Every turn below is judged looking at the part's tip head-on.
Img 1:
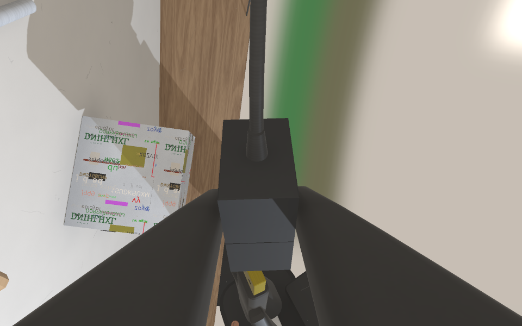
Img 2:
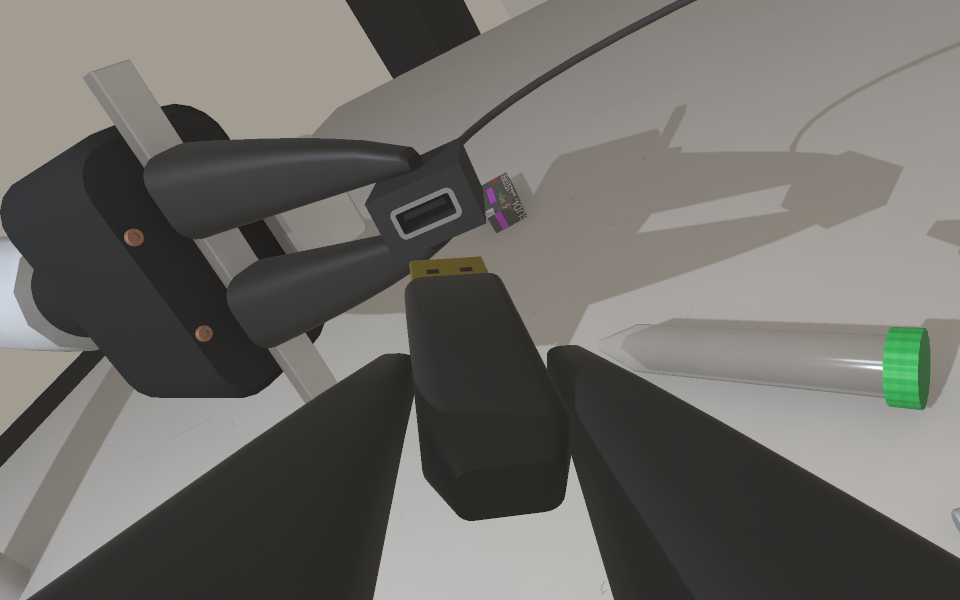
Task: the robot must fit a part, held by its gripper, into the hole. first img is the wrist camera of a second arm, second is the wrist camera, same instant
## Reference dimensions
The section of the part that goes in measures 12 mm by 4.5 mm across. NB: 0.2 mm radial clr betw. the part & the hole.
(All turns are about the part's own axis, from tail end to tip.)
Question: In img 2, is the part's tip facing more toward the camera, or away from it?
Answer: Away

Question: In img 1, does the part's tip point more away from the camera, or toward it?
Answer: Toward

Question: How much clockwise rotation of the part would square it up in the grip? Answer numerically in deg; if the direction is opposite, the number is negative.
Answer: 2
